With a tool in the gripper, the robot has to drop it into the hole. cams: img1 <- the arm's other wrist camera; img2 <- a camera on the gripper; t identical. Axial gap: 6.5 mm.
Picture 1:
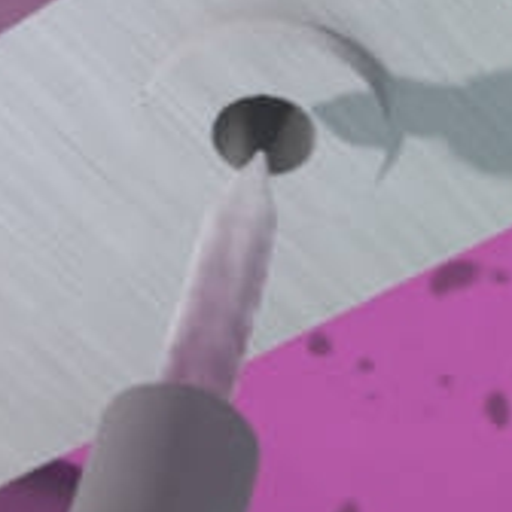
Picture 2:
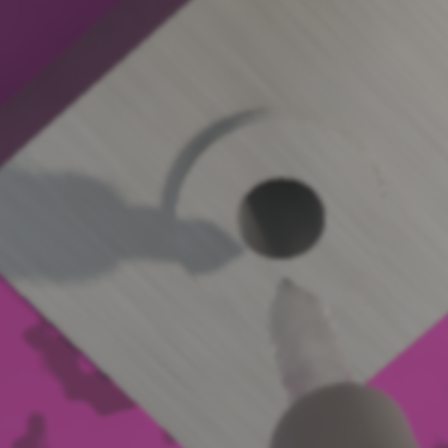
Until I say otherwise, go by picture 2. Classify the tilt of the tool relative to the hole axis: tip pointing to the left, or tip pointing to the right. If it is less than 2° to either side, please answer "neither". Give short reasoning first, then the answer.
Tip at (283, 281)
20 mm back along its center line: (318, 383)
If it were straight, that would be at (287, 386)
The difference has a component of 31.5 px to the right
At about 12.32 px/mm, that's 31.5 / 12.32 = 2.6 mm
Its back end leans asin(2.6 / 20) = 7° that way, so its tip points to the left
Answer: left
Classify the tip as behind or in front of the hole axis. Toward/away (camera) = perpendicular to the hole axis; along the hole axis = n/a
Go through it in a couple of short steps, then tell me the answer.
Picture 2: tip at (283, 281), hole at (281, 218)
Picture 1: tip at (261, 155), hole at (263, 136)
Let g be the gap along the axis, d the offset away from picture 2's camera, and s the offset to the right in picture 2
s ≈ 0.0 mm
In picture 2 it looks 5.6 mm out along the axis: 0.4 g + 0.92 d = 5.6
In picture 1 it looks 1.5 mm out along the axis: 0.63 g - 0.77 d + 0.01 s = 1.5
Solving: g = 6.4 mm, d = 3.3 mm
Answer: behind
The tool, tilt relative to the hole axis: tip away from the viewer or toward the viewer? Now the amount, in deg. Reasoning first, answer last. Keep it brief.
Tip at (283, 281)
20 mm back along its center line: (318, 383)
If it were straight, that would be at (287, 386)
The difference has a component of 0.4 px toward the viewer
At about 11.17 px/mm, that's 0.4 / 11.17 = 0.0 mm
Its back end leans asin(0.0 / 20) = 0° that way
Answer: 0°
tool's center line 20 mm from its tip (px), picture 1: (210, 333)
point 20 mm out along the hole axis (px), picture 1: (250, 309)
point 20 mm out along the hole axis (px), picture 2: (284, 314)
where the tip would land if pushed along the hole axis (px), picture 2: (282, 251)
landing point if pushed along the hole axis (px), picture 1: (265, 103)
